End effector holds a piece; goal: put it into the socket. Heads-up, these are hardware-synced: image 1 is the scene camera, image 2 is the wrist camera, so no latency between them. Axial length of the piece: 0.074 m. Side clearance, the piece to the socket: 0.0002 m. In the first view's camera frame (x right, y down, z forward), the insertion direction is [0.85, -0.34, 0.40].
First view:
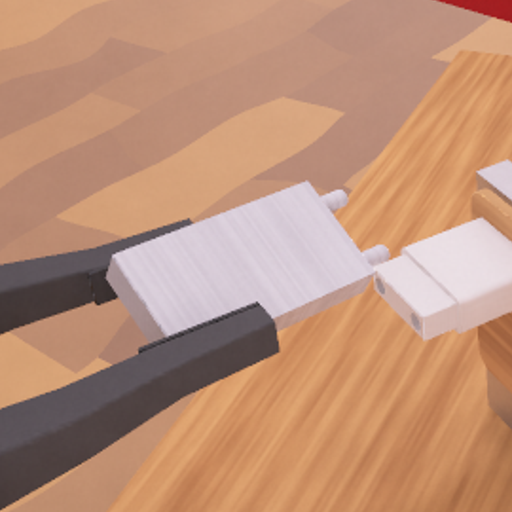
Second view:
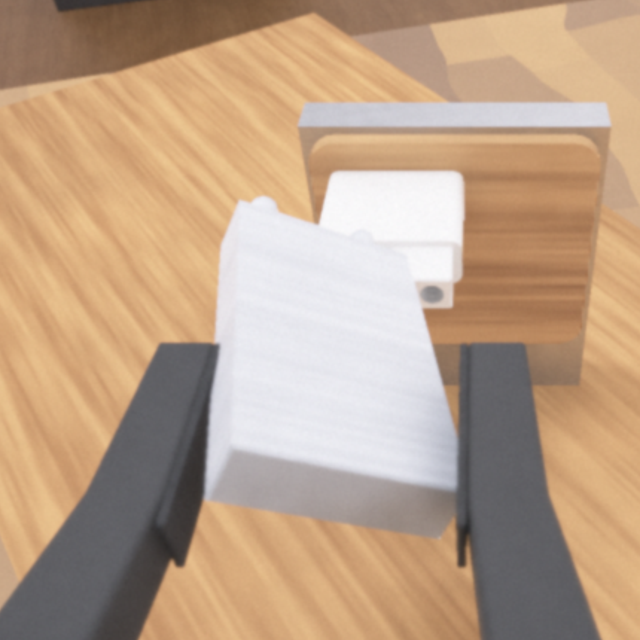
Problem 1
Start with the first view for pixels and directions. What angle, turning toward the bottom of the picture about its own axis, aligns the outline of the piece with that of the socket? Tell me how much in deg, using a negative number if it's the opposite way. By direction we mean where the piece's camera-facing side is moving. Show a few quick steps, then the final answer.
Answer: Across its leading end, its midline runs from (338, 190) to (389, 258)
Matched to the socket, that would run from (335, 207) to (393, 242)
So it's rolled about 29° toward the bottom of the picture
Answer: -29
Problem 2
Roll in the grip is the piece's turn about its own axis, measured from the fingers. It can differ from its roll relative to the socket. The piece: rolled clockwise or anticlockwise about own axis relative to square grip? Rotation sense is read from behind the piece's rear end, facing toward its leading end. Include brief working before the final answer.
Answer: Across its leading end, its midline runs from (338, 190) to (389, 258)
Square in the fingers, that would run from (335, 206) to (393, 242)
So it's rolled about 28° clockwise
Answer: clockwise
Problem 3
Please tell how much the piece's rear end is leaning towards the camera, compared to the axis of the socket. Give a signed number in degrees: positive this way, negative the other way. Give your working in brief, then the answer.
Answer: If it were straight, the piece would be seen about 70° from end-on
It's seen about 56° from end-on
Its rear end leans 70 - 56 = 14° nearer to the camera, so its leading end points further from the camera
Answer: +14
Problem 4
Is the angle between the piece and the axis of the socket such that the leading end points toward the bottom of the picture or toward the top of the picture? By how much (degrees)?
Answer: up, 2 degrees
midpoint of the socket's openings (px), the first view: (397, 303)
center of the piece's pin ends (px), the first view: (363, 224)
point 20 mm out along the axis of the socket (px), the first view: (337, 328)
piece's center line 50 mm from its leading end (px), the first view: (221, 284)
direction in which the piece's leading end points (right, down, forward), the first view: [0.72, -0.33, 0.61]
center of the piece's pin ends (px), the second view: (313, 223)
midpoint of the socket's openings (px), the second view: (385, 294)
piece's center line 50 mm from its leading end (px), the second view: (331, 380)
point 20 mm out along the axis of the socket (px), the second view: (377, 359)
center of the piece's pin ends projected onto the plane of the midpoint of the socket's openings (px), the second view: (315, 217)
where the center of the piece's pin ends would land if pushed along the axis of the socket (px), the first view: (370, 222)
